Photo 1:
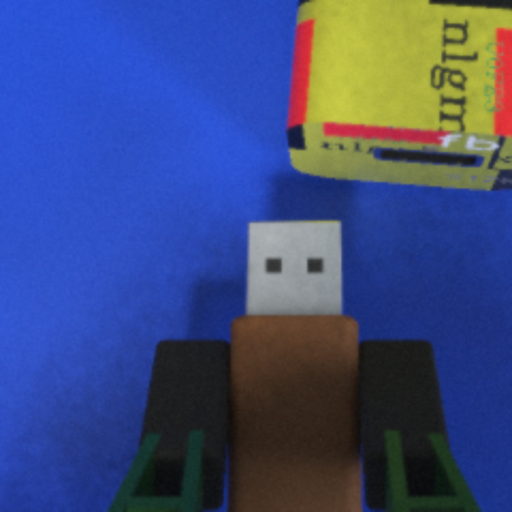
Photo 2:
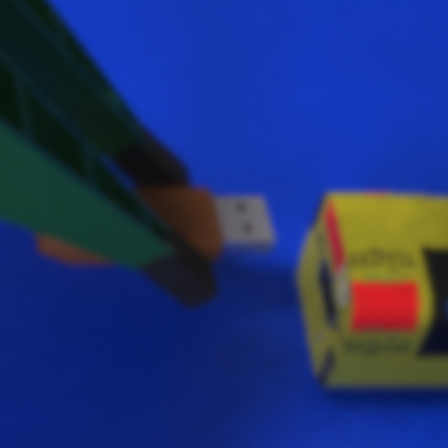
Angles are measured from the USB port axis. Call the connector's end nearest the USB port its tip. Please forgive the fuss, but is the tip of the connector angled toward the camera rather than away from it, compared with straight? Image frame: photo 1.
No
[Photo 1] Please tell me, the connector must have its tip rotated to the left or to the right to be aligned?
To the right.
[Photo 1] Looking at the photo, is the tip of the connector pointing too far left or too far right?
It's pointing too far left.
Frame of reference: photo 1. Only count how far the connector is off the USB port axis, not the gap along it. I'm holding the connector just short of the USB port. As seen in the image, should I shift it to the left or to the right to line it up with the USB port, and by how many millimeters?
To the right, 17.0 mm
